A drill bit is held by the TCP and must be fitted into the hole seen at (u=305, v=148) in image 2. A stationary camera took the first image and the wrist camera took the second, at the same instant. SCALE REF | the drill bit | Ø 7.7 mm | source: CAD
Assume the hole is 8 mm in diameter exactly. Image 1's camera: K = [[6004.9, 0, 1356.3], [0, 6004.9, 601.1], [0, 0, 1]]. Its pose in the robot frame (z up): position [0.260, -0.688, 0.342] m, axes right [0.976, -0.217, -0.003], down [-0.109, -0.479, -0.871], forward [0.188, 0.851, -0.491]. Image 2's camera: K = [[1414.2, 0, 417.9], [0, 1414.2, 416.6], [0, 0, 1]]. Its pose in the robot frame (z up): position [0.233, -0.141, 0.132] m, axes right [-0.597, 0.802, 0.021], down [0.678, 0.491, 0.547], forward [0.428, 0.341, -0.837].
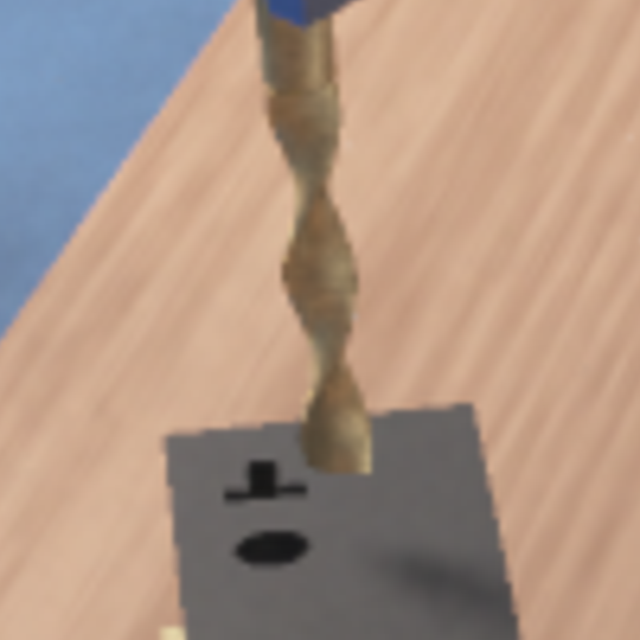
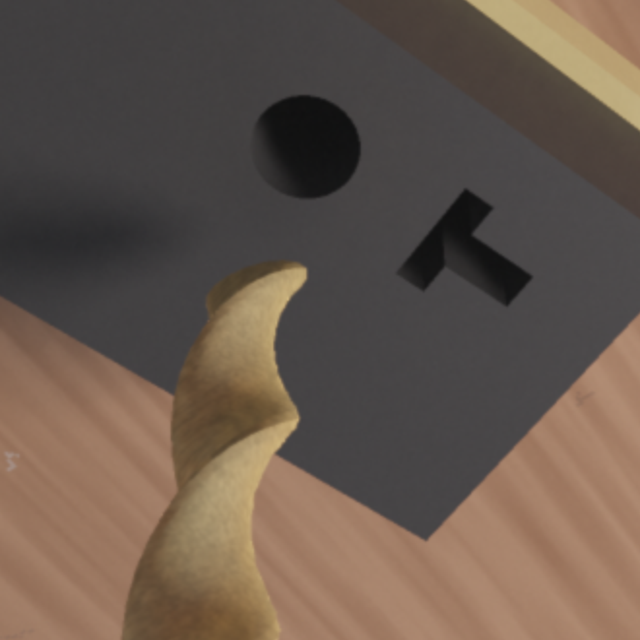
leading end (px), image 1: (337, 465)
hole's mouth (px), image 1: (272, 548)
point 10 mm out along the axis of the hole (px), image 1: (263, 464)
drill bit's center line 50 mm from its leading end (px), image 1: (295, 29)
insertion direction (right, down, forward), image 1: [0.00, 0.87, 0.49]
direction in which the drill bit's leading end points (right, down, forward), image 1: [0.00, 0.87, 0.49]
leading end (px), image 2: (256, 287)
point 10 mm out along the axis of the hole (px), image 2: (298, 206)
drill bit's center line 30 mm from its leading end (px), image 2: (213, 557)
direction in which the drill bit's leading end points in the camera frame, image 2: [-0.02, -0.55, 0.84]
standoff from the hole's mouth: 8.2 mm
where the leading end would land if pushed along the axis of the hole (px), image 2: (264, 236)
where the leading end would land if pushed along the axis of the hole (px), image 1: (344, 534)
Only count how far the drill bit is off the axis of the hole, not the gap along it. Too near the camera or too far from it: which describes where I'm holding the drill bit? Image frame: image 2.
Too far from it.
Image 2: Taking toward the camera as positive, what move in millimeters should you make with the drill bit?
7.5 mm
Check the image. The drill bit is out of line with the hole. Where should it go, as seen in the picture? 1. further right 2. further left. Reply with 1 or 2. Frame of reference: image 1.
2
